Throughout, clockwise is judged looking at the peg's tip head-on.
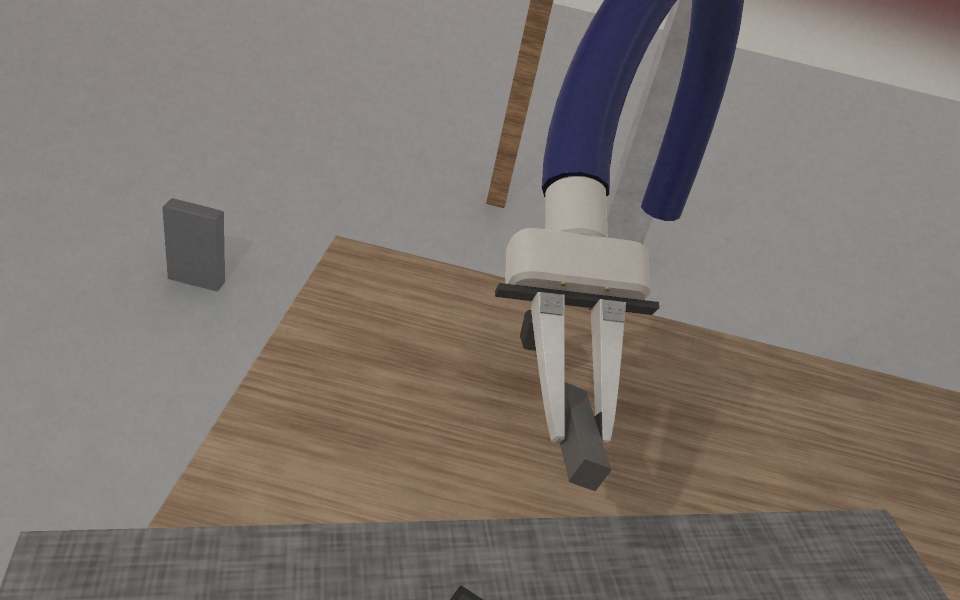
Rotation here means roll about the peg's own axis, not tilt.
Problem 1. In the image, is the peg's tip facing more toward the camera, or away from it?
Toward
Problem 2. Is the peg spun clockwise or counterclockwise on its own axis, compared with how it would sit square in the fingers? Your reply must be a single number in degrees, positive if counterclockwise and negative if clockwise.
-17
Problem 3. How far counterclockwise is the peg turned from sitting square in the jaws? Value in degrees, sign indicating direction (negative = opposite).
-17
